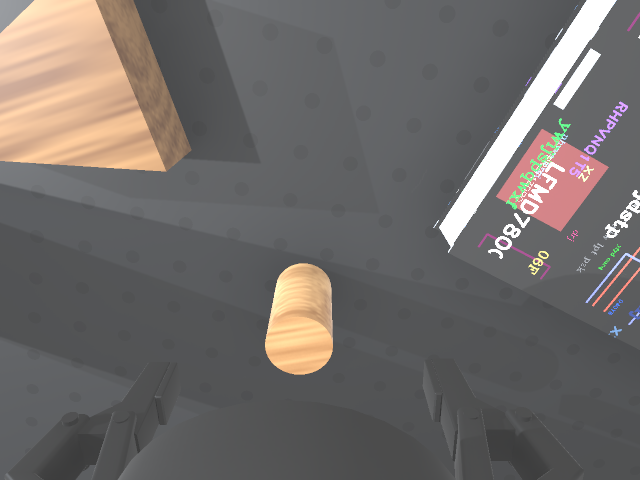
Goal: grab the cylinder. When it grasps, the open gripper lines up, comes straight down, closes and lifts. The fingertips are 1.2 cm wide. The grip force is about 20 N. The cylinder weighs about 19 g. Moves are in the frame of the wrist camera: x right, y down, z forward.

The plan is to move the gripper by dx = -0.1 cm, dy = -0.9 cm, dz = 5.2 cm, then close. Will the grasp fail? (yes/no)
no

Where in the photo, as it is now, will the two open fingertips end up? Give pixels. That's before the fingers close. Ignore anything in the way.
(209, 324) and (398, 322)

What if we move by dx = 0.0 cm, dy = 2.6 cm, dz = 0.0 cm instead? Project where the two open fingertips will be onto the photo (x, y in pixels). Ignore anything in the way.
(180, 449) and (424, 447)

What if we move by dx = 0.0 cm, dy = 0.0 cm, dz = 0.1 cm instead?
(180, 374) and (422, 371)

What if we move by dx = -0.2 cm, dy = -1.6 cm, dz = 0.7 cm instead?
(180, 326) and (414, 323)
